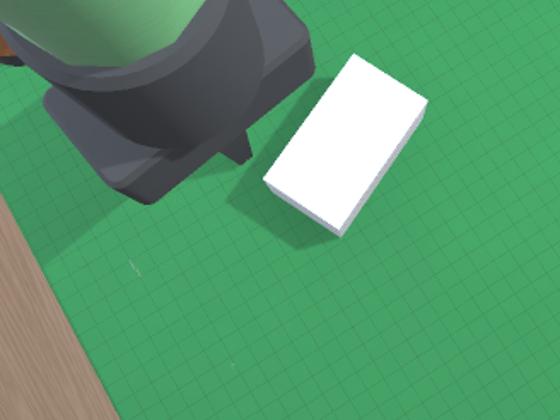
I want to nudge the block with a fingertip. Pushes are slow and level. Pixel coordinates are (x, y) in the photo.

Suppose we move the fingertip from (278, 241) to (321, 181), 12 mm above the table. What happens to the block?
It slides along with almost no turn.
